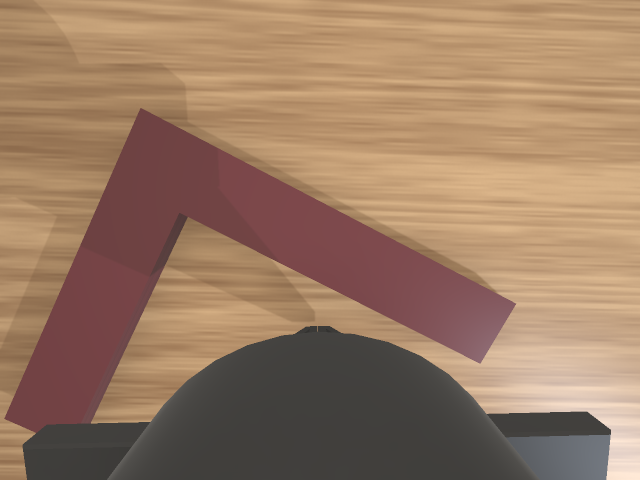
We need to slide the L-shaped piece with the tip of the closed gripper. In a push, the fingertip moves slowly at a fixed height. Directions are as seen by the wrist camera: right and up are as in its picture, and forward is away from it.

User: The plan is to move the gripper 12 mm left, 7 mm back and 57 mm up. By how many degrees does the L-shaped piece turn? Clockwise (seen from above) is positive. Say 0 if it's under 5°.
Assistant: -21
